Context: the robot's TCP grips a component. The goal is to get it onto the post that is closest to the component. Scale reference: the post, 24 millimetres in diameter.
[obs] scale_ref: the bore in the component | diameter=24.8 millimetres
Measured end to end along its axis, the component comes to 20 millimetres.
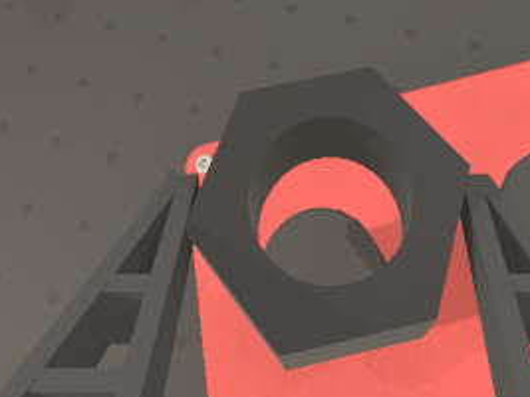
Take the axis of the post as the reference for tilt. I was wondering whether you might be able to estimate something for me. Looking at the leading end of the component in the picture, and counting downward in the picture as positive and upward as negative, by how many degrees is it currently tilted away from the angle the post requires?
+4°
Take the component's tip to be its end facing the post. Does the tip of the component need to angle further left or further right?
Further right
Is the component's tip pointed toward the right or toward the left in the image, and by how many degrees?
Toward the left, 8°
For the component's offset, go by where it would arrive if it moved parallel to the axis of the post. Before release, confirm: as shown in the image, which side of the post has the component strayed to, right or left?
Right
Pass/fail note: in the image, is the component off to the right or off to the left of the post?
Off to the right
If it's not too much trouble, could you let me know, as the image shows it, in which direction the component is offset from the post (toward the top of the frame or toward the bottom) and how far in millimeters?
Toward the top of the frame, 4.9 mm
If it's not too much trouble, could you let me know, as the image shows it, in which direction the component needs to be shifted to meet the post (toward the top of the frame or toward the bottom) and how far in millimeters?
Toward the bottom of the frame, 4.9 mm
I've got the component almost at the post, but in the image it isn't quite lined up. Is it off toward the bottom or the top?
top
